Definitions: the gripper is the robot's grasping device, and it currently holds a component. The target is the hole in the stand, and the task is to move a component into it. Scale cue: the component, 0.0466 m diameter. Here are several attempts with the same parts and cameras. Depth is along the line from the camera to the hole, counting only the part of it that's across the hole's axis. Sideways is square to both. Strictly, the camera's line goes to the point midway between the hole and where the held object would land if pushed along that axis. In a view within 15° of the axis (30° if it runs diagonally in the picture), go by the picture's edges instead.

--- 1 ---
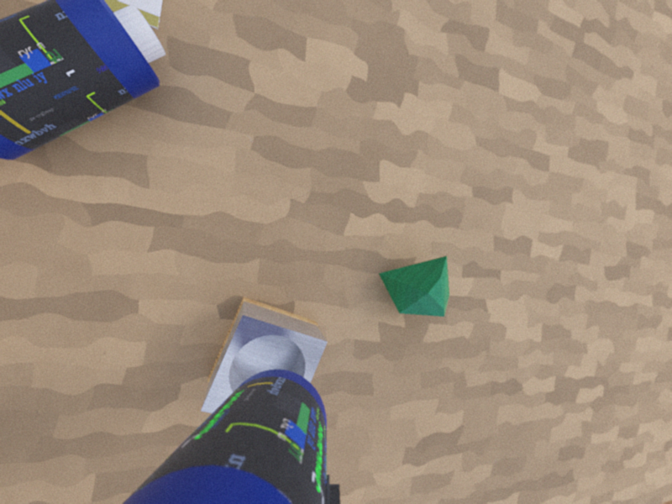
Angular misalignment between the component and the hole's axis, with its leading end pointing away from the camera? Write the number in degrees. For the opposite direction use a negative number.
16.0
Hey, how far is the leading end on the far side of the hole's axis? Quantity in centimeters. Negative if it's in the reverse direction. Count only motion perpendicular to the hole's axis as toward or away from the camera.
-0.32
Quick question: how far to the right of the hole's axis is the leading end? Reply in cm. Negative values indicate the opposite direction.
0.04
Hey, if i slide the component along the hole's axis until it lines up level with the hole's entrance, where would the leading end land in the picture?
[268, 366]

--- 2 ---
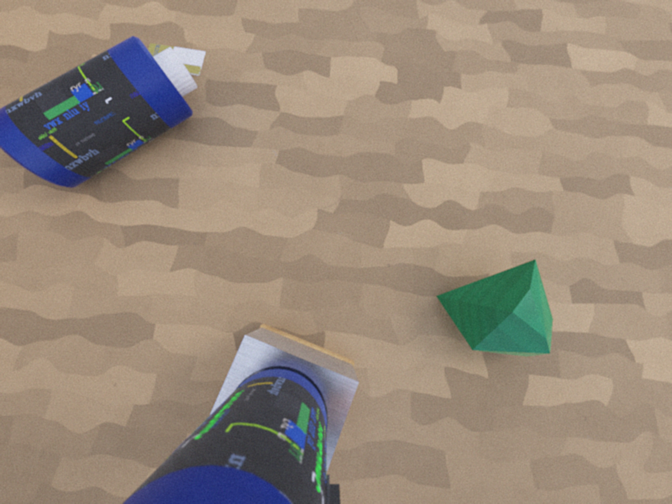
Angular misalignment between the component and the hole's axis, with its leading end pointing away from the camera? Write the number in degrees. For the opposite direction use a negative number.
0.0
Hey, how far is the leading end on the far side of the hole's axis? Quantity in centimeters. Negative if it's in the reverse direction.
0.00
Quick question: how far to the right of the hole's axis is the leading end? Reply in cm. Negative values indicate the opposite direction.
0.00
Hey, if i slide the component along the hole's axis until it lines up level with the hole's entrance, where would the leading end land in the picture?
[276, 420]

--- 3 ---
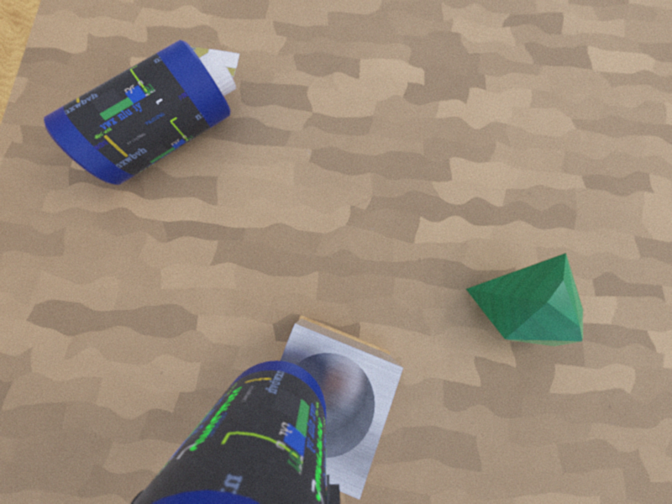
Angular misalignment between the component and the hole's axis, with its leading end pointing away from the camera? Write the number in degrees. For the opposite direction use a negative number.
-5.5
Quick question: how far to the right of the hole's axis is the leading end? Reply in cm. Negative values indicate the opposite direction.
-2.29
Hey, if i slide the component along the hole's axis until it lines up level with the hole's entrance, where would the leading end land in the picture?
[278, 404]

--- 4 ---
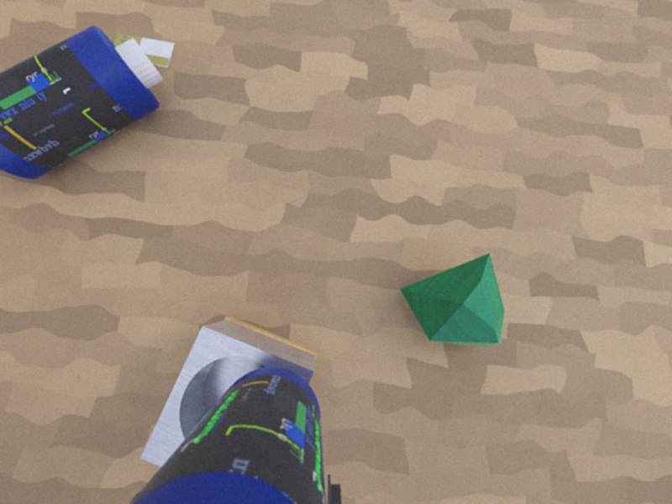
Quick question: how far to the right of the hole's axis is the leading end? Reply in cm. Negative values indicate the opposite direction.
1.75
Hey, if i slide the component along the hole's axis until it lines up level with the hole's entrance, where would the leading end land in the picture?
[271, 414]

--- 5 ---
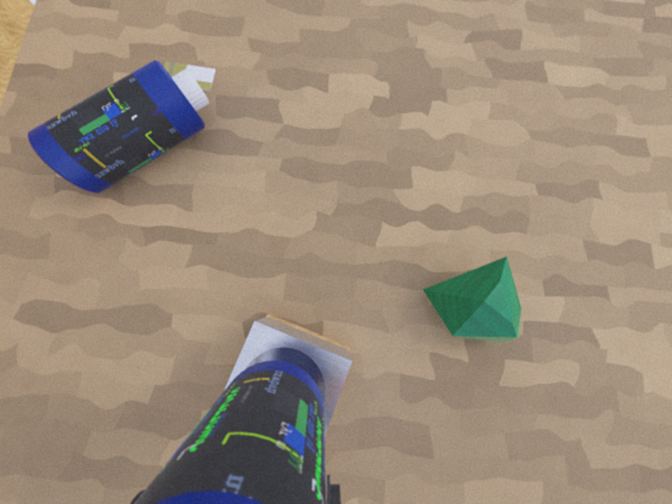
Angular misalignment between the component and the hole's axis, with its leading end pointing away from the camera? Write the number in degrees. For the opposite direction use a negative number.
-4.9
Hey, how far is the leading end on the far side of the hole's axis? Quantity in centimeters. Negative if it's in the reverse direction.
0.00
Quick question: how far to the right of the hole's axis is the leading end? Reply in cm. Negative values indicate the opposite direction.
0.00
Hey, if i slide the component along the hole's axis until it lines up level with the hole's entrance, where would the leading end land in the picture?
[281, 393]

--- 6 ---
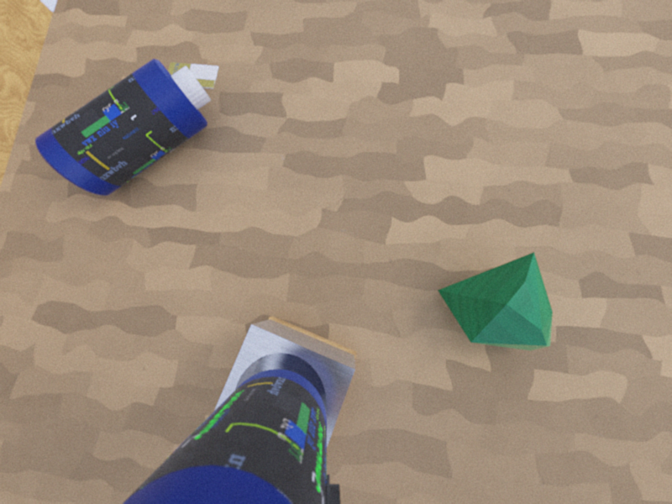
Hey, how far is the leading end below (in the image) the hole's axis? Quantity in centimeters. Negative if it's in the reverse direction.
0.37
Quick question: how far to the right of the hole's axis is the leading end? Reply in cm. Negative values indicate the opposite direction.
0.18
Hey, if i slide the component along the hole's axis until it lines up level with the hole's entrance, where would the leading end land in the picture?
[282, 410]

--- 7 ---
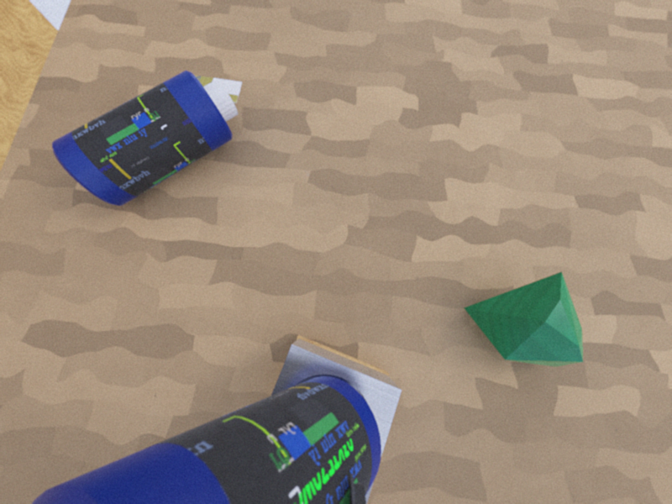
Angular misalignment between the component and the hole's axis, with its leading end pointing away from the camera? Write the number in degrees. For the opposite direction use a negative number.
0.2
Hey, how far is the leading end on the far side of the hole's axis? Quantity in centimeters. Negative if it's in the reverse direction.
-0.23
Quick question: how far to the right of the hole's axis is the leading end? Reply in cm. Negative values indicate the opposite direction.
0.33
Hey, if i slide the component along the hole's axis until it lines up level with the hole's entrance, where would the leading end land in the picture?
[330, 422]

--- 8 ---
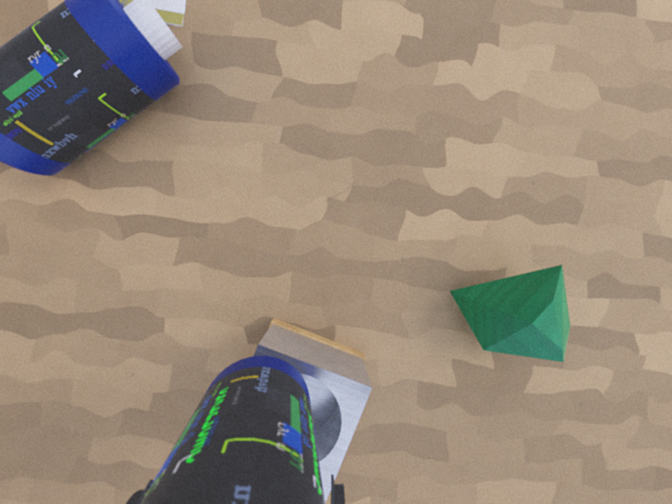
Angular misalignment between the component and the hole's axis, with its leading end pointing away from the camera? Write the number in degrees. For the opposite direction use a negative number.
3.4
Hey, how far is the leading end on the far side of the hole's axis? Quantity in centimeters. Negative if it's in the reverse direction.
-0.76
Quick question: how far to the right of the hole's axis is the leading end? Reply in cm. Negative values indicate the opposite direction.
-1.75
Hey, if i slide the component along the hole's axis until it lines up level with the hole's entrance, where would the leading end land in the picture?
[261, 397]
